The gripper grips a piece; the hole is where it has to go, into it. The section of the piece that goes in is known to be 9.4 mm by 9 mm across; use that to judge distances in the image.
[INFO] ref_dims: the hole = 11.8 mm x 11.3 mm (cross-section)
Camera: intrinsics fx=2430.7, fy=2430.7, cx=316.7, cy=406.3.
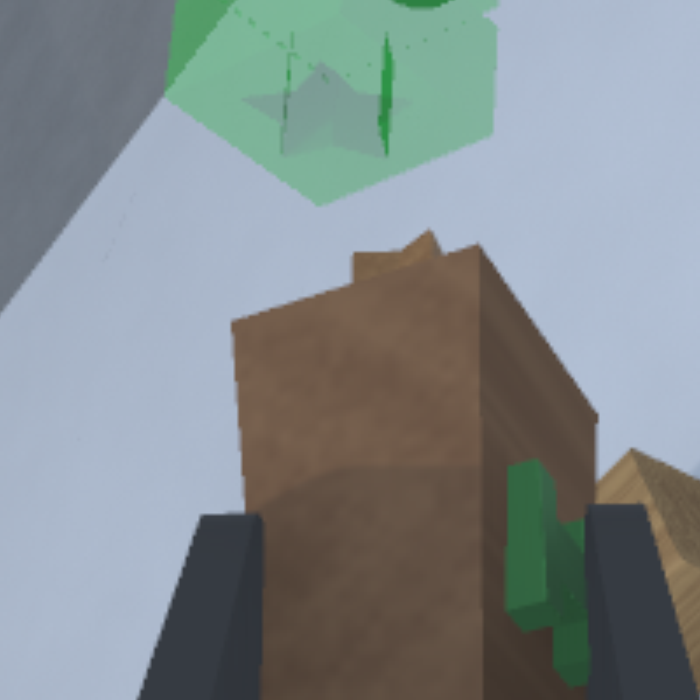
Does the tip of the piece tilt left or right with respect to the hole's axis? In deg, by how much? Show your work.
Tip at (416, 272)
30 mm back along its center line: (426, 658)
If it were straight, that would be at (391, 685)
The difference has a component of 31.6 px right
At about 16.41 px/mm, that's 31.6 / 16.41 = 1.9 mm
Its rear end leans asin(1.9 / 30) = 4° that way, so its tip points left
Answer: Left, 4°
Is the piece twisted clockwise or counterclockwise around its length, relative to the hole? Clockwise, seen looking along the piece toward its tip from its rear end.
Clockwise
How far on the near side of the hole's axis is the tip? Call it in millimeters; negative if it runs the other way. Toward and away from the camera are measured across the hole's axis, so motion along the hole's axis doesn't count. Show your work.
Tip at (416, 272), hole at (329, 116)
Gap along the axis ≈ 8.4 mm
Pushed straight in, it lands at (422, 170)
Its miss has a component of 47.2 px to the far side
Scale that way ≈ 8.45 px/mm
Offset = 47.2 / 8.45 = 5.6 mm
Answer: -5.6
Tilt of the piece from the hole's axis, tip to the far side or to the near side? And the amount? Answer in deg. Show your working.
Tip at (416, 272)
30 mm back along its center line: (426, 658)
If it were straight, that would be at (391, 685)
The difference has a component of 24.8 px to the near side
At about 6.37 px/mm, that's 24.8 / 6.37 = 3.9 mm
Its rear end leans asin(3.9 / 30) = 7° that way, so its tip points to the far side
Answer: Far side, 7°
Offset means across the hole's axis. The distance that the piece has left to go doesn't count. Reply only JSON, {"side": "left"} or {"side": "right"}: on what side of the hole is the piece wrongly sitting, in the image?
{"side": "right"}
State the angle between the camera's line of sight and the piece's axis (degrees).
51°
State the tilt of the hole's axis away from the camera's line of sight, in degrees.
54°
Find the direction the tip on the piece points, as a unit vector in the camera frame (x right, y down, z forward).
[0.00, -0.81, 0.59]
